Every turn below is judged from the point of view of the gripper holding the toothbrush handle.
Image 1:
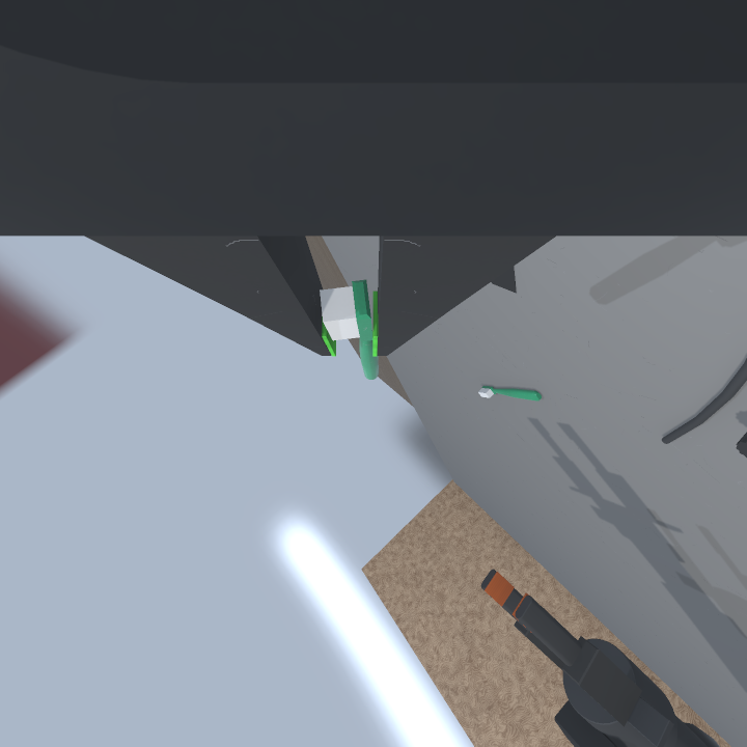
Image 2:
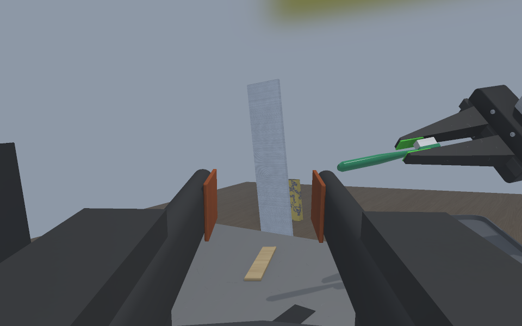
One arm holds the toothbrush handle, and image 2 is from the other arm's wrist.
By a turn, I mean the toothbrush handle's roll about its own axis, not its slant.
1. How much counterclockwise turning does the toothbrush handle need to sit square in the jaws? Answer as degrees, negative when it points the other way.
-7
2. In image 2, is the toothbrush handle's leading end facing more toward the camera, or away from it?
toward
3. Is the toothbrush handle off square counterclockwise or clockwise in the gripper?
counterclockwise
